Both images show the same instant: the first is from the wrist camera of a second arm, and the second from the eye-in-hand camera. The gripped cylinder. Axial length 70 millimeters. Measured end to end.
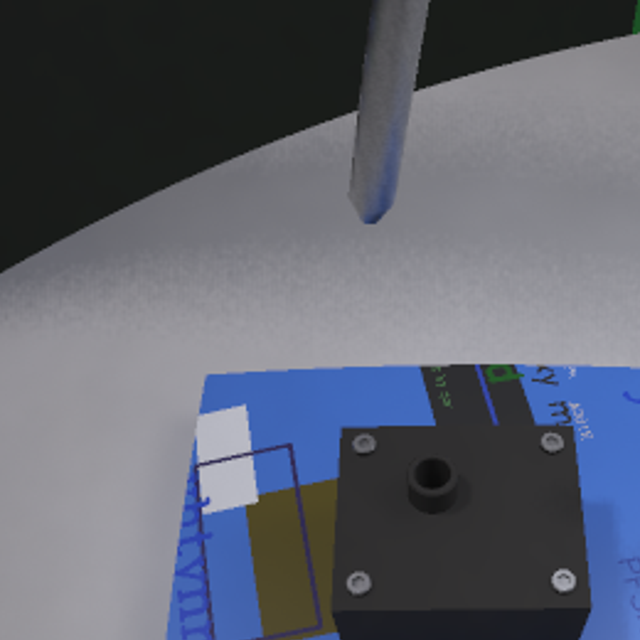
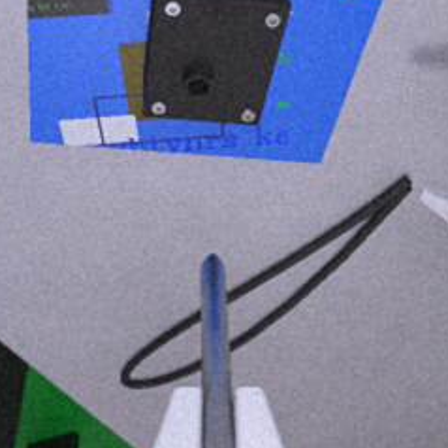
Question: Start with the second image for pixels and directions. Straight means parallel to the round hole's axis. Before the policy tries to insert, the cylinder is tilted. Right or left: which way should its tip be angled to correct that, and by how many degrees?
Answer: Left, 2.3 degrees
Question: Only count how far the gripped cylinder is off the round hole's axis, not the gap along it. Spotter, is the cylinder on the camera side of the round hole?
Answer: No
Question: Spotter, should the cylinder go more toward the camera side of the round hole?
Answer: Yes
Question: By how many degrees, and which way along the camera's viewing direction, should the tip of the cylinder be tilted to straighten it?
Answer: 10.3° toward the camera
